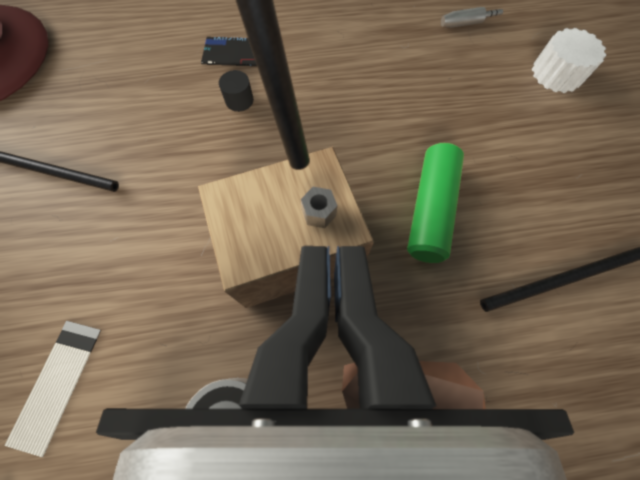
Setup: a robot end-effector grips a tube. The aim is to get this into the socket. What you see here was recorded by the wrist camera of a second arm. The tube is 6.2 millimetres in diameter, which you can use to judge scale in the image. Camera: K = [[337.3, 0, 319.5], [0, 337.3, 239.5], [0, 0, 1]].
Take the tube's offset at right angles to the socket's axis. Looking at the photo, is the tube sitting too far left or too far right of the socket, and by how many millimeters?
Too far left, 5.6 mm

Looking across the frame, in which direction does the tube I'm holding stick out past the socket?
To the left.

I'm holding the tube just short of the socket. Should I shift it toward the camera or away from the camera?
I should shift it away from the camera.

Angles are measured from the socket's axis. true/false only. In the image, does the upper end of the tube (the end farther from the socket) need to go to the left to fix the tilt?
false

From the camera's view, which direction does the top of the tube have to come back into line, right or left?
Right

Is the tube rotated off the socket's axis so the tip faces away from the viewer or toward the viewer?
Toward
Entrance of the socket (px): (318, 202)
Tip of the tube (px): (299, 161)
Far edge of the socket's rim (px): (318, 194)
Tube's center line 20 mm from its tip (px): (285, 109)
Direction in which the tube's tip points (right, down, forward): [0.11, 0.40, 0.91]
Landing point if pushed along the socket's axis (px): (304, 205)
